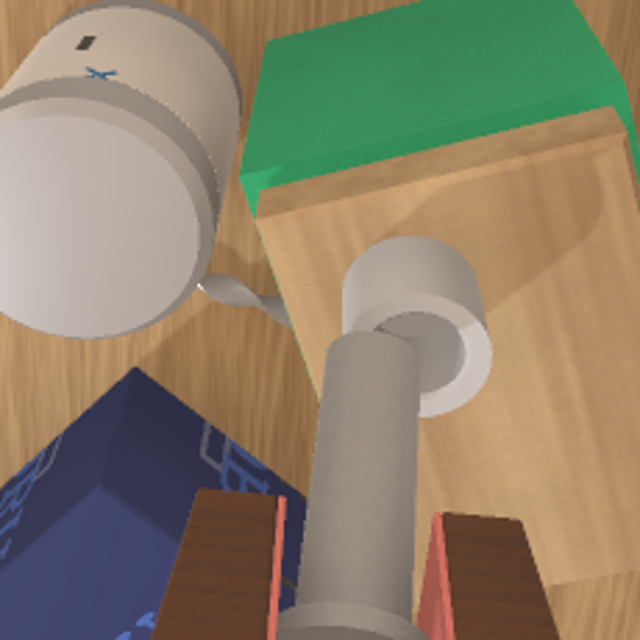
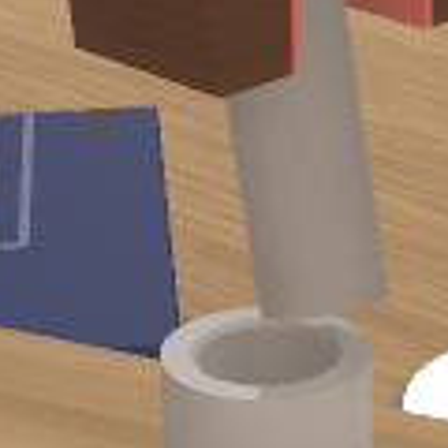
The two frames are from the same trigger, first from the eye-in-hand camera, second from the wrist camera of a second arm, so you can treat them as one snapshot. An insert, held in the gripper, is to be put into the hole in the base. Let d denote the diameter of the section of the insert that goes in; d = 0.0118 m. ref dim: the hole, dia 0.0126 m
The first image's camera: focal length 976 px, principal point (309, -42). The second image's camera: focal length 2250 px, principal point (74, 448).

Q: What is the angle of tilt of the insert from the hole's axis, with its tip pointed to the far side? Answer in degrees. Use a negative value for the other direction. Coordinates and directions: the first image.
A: -16

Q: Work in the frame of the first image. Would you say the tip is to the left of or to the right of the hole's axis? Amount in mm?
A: 5.5 mm left

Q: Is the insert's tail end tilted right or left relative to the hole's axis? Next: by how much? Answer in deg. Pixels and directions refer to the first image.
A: 6 deg left

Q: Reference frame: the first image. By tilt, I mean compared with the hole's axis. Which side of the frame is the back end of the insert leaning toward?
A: Left

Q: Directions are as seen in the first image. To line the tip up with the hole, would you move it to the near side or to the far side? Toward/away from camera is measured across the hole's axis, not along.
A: Far side

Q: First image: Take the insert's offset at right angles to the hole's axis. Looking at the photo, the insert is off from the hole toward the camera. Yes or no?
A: Yes
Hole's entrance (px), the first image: (416, 357)
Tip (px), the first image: (373, 360)
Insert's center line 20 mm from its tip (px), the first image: (360, 527)
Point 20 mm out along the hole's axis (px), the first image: (429, 485)
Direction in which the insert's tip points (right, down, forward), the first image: [0.13, -0.56, 0.82]
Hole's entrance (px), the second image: (265, 351)
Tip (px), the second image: (324, 304)
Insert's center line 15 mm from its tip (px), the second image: (298, 140)
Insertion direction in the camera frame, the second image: [0.05, 0.88, 0.48]
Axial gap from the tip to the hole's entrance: 3.3 mm
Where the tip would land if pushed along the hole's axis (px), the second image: (324, 337)
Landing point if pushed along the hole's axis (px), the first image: (372, 342)

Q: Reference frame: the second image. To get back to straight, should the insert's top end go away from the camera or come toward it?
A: Toward

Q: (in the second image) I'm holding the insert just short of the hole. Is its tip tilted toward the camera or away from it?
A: Toward the camera.
